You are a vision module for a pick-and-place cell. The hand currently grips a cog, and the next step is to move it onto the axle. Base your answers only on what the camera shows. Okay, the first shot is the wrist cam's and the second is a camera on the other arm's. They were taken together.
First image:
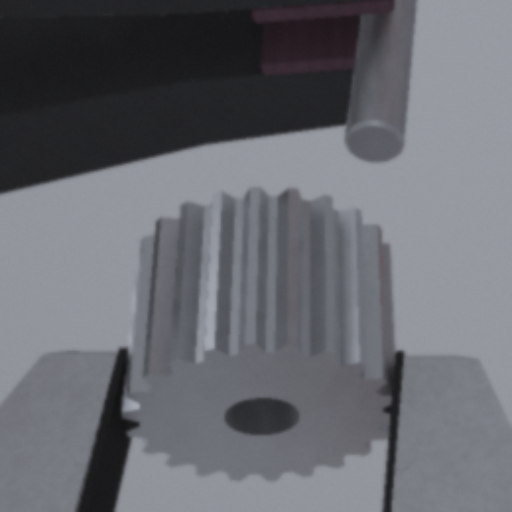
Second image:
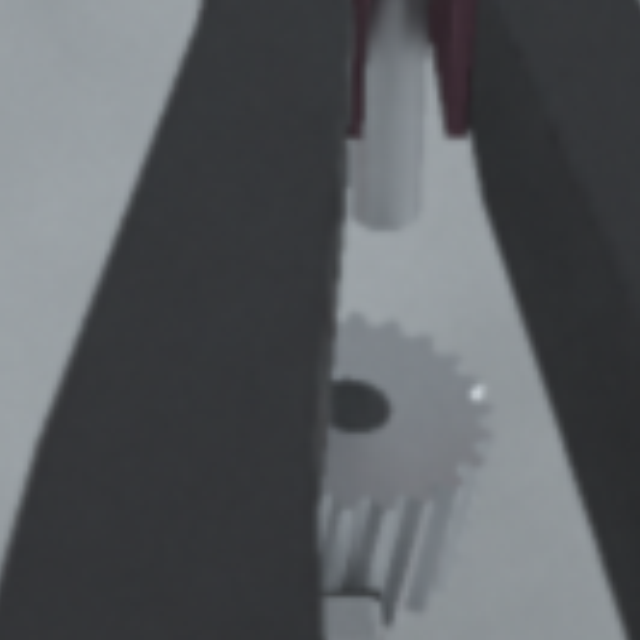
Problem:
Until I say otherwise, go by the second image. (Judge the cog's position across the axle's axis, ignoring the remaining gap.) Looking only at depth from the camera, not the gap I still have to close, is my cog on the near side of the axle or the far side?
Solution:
It's on the near side.
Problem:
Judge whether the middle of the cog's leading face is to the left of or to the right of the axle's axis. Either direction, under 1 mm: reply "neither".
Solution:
Left
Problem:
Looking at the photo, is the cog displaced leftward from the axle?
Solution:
Yes
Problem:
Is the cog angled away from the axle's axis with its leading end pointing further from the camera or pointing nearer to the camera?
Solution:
Nearer
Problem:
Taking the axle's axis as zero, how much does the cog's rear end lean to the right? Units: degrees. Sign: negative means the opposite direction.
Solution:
-7
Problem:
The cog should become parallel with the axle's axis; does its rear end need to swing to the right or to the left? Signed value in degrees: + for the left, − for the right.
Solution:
-7
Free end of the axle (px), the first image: (374, 144)
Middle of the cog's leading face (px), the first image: (265, 263)
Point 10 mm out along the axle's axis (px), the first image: (365, 223)
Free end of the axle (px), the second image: (383, 214)
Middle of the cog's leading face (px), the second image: (352, 405)
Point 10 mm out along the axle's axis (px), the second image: (379, 315)
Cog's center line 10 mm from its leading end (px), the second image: (333, 491)
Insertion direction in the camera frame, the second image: [-0.02, -0.93, -0.38]
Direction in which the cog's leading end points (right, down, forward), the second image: [0.10, -0.88, -0.46]
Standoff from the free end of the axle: 12.2 mm
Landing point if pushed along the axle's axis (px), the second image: (356, 280)
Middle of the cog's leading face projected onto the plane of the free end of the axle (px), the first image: (282, 165)
